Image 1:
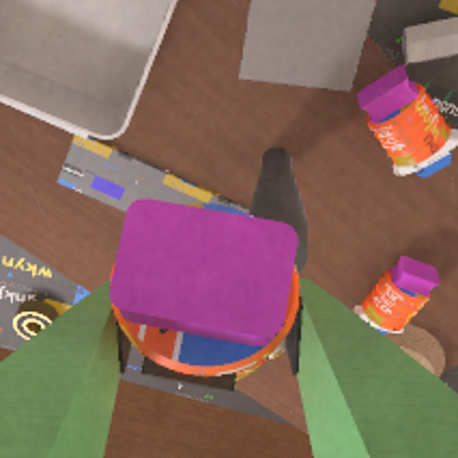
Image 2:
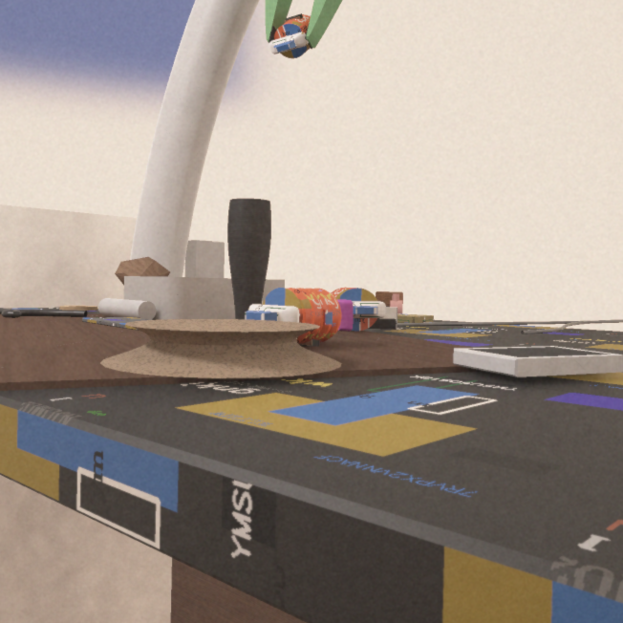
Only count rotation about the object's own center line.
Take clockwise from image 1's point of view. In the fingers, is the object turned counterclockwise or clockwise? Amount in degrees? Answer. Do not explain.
clockwise, 11°
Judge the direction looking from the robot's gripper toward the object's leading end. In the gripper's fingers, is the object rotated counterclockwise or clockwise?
clockwise
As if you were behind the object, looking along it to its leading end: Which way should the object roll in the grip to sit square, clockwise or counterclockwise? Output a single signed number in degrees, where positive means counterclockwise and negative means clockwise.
11
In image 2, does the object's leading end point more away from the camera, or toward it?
toward
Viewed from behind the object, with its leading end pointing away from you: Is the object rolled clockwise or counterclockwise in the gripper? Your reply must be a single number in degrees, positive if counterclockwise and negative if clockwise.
-11
